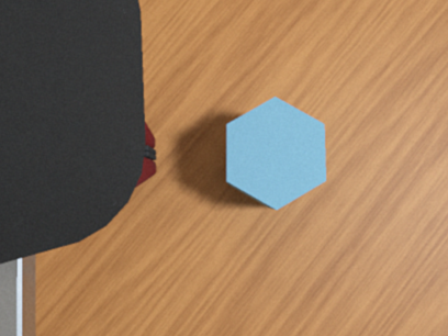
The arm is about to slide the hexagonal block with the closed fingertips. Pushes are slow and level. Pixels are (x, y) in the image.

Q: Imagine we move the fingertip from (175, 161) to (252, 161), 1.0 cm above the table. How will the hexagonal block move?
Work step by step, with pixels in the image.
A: In the image, it goes mostly right.
The center of mass is at (271, 157).
The push's line passes through the center of mass.
Pushing right, through the center of mass, slides it with almost no turn.
Answer: It slides along with almost no turn.
